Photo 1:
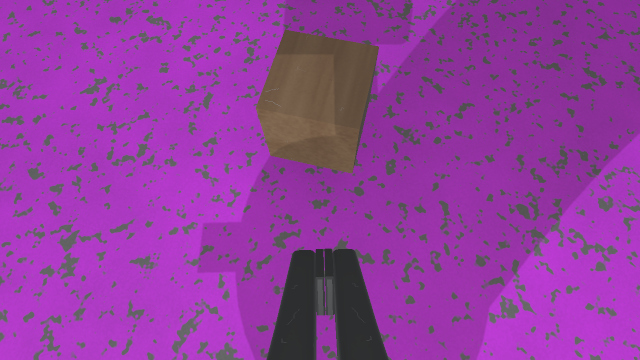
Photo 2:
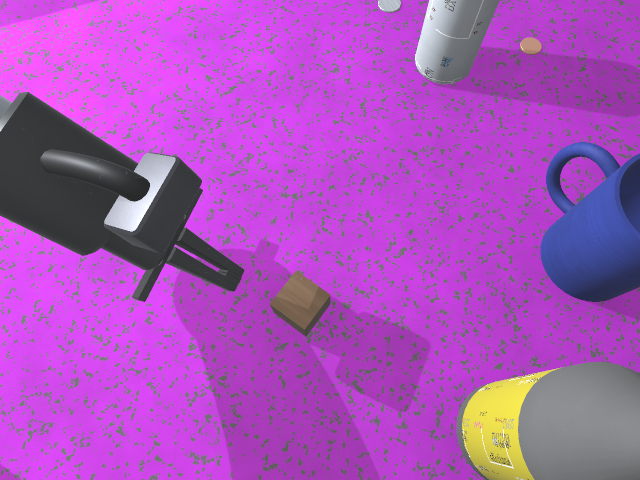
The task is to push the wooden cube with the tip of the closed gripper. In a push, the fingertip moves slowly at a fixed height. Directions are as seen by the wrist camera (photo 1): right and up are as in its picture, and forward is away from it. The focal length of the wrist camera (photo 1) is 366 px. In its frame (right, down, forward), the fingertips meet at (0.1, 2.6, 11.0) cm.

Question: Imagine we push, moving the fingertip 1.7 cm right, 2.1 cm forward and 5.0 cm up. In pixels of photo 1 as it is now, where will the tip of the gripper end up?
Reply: (372, 112)

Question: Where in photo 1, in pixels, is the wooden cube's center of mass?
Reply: (320, 105)

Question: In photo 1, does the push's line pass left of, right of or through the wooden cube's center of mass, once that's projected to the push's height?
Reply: Right of it

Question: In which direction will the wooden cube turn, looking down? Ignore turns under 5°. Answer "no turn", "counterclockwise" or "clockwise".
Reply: counterclockwise
